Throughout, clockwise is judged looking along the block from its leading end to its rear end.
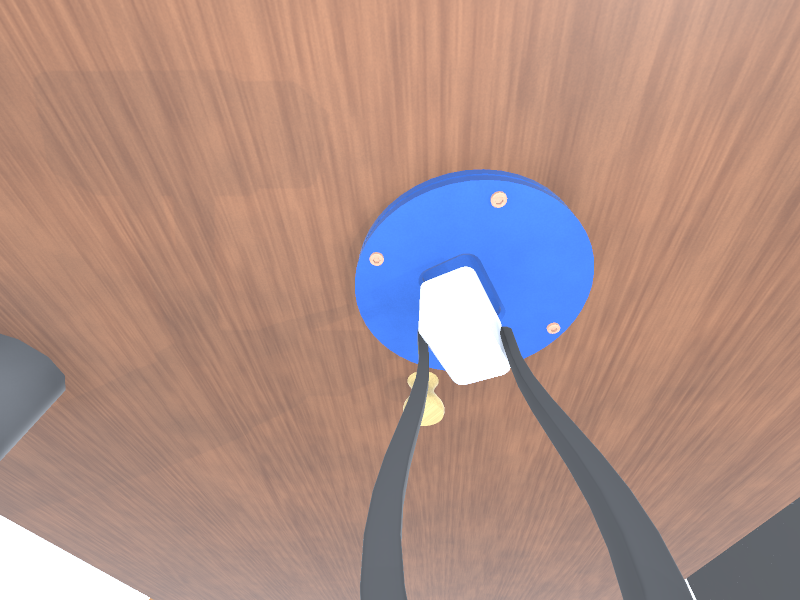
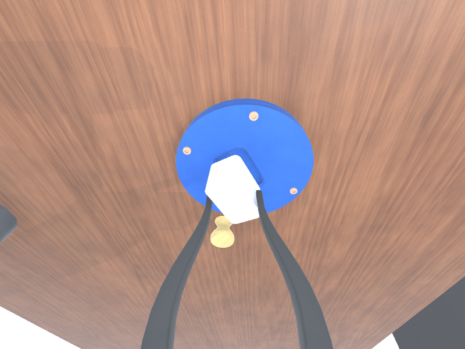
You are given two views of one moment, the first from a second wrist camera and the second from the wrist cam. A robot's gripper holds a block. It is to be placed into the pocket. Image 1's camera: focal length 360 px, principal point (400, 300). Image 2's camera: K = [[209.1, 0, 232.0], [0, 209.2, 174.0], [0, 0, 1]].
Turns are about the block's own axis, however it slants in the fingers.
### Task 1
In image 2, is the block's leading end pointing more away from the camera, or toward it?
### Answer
away

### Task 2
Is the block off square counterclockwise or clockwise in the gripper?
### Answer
clockwise

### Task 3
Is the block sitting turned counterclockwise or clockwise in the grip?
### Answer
clockwise
